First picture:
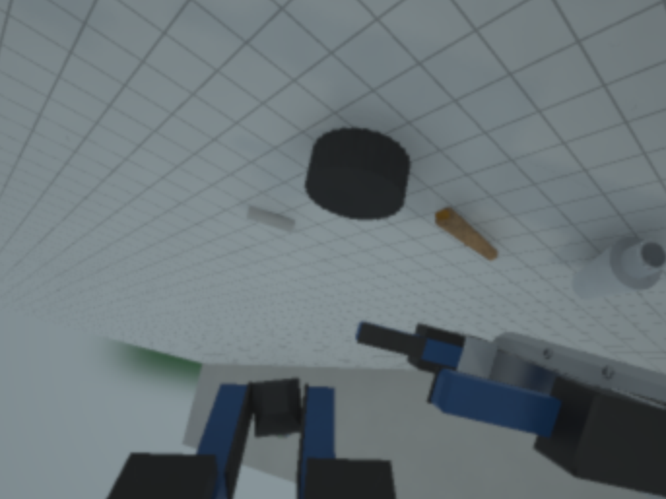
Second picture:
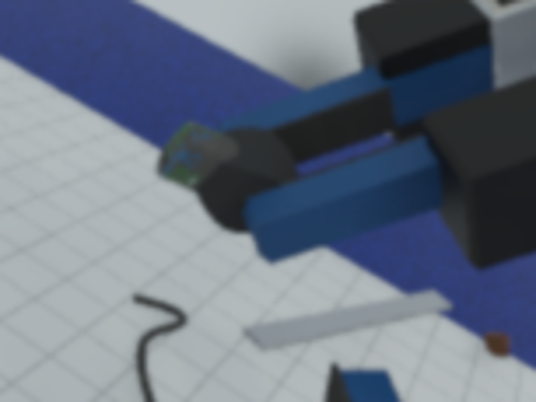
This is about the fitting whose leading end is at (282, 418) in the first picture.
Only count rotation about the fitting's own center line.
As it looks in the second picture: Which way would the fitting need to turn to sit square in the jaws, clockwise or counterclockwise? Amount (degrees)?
counterclockwise, 8.3°

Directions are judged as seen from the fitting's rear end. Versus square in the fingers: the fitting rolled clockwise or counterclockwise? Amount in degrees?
counterclockwise, 8.3°
